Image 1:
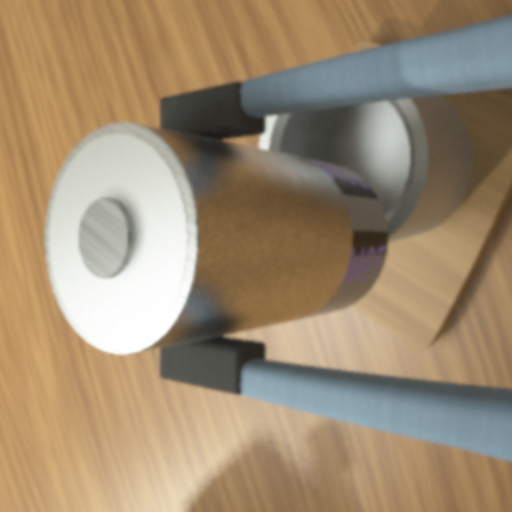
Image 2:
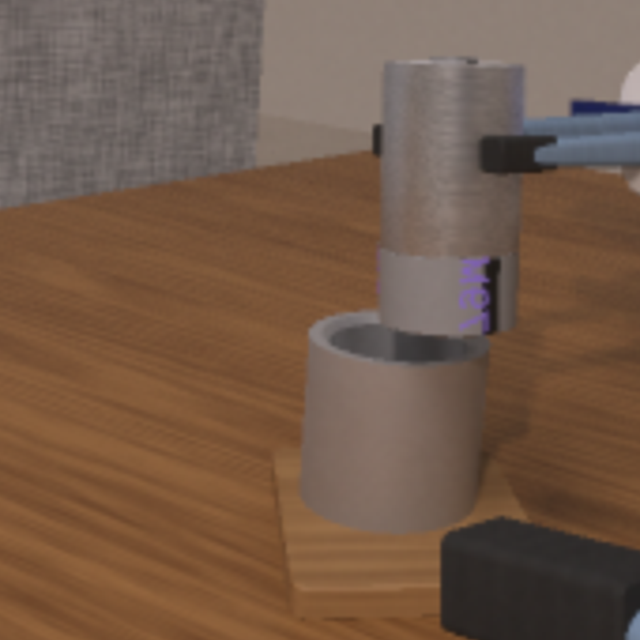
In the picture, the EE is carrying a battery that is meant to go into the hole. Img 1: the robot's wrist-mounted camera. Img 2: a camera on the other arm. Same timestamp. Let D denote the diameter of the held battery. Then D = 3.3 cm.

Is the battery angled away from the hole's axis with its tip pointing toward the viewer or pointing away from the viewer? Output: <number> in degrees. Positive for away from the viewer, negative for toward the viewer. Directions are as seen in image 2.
-4.2

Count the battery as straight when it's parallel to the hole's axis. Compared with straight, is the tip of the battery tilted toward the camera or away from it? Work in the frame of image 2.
The tip is tilted 4.2° toward the camera.

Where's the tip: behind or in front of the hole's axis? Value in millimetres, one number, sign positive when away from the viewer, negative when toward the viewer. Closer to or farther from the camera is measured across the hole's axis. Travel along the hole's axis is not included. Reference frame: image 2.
-14.6

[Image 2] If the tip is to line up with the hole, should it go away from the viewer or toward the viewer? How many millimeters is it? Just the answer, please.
14.6 mm away

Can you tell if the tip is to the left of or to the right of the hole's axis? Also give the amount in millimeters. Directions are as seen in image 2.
11.1 mm right

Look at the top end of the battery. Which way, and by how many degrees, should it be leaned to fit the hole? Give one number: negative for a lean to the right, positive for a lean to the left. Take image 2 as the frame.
-3.1°

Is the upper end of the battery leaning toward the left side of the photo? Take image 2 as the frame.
Yes
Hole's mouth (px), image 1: [337, 155]
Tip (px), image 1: [320, 238]
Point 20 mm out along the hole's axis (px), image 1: [292, 153]
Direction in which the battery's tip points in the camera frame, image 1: [0.70, 0.00, 0.71]
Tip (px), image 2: [447, 321]
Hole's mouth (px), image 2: [400, 336]
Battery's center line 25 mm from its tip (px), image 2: [450, 216]
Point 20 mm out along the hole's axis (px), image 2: [406, 258]
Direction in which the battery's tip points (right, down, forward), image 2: [-0.03, 0.99, 0.10]
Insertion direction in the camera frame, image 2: [-0.08, 0.98, 0.17]
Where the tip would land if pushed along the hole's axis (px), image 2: [444, 358]
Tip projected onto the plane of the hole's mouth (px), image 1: [339, 234]

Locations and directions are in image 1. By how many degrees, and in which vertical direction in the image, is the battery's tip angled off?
5.2° down
